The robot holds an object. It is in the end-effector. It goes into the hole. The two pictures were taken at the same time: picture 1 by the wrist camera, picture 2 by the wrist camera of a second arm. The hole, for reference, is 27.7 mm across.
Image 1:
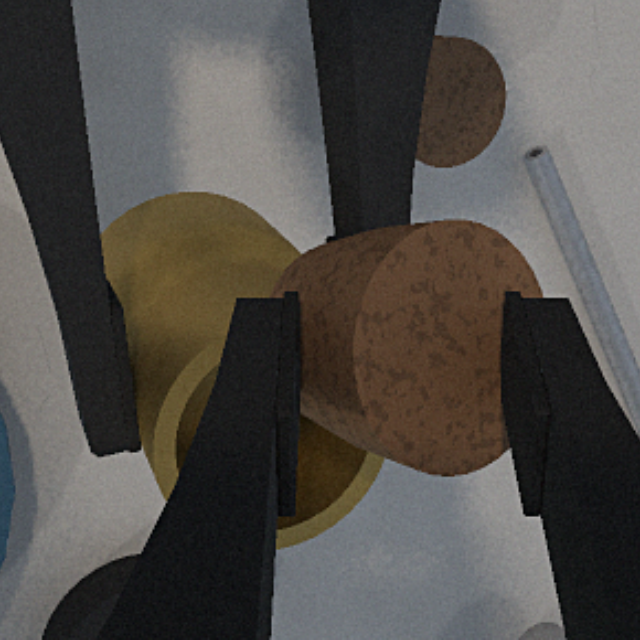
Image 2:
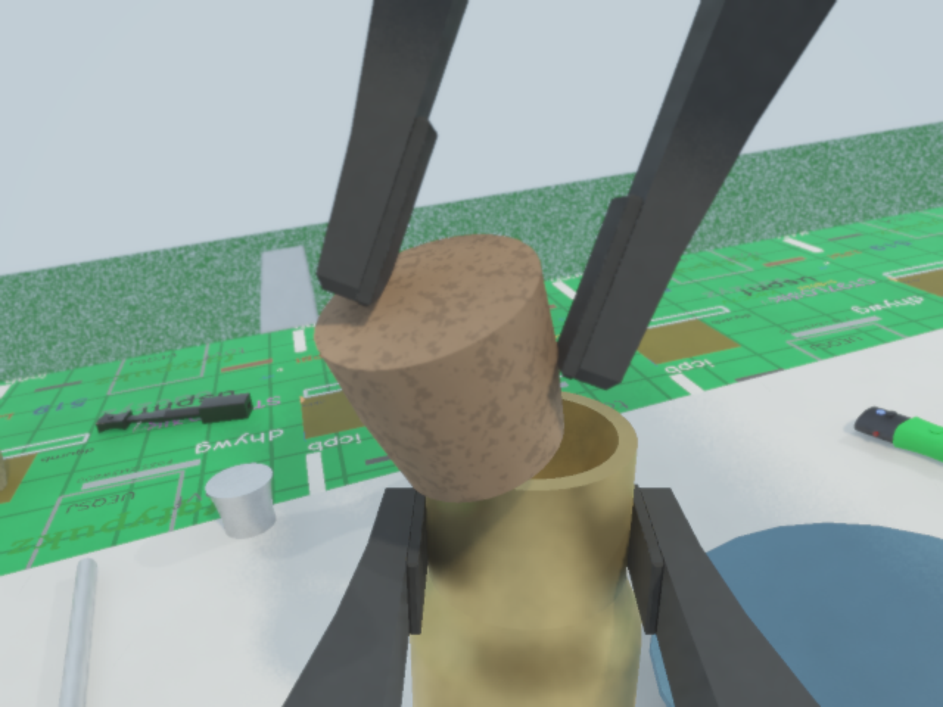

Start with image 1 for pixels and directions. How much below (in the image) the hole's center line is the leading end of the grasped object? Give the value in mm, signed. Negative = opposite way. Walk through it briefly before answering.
Leading end at (339, 331), hole at (276, 435)
Gap along the axis ≈ 7.6 mm
Pushed straight in, it lands at (320, 312)
Its miss has a component of 117.2 px toward the top of the picture
Scale that way ≈ 7.03 px/mm
Offset = 117.2 / 7.03 = 16.7 mm
Answer: -16.7
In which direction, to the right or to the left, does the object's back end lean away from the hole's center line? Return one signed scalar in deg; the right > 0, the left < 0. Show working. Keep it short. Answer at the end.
Leading end at (339, 331)
20 mm back along its center line: (437, 343)
If it were straight, that would be at (397, 391)
The difference has a component of 43.9 px to the right
At about 8.23 px/mm, that's 43.9 / 8.23 = 5.3 mm
Its back end leans asin(5.3 / 20) = 15° that way, so its leading end points to the left
Answer: 15
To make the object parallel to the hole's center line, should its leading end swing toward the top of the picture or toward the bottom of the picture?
Up
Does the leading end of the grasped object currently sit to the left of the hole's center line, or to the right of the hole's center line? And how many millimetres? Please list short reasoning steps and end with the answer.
Leading end at (339, 331), hole at (276, 435)
Gap along the axis ≈ 7.6 mm
Pushed straight in, it lands at (320, 312)
Its miss has a component of 44.8 px to the right
Scale that way ≈ 7.2 px/mm
Offset = 44.8 / 7.2 = 6.2 mm
Answer: Right, 6.2 mm
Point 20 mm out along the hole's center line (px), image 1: (324, 505)
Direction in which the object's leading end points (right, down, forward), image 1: [-0.57, 0.07, 0.82]
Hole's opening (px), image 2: (530, 433)
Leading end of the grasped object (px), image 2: (481, 439)
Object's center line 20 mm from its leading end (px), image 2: (435, 320)
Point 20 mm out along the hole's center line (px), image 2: (533, 313)
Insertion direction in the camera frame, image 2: [0.00, 0.92, 0.40]
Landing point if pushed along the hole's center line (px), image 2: (481, 487)
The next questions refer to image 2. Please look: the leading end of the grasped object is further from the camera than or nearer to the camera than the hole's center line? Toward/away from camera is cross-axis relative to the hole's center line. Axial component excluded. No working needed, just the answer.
Nearer
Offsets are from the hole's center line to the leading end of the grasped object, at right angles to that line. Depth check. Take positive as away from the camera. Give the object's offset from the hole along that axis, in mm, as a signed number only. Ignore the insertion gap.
-16.3
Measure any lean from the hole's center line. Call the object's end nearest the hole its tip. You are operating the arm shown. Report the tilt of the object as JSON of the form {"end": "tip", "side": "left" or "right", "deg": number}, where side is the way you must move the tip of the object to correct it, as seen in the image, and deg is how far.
{"end": "tip", "side": "left", "deg": 16}
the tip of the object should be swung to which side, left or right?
left
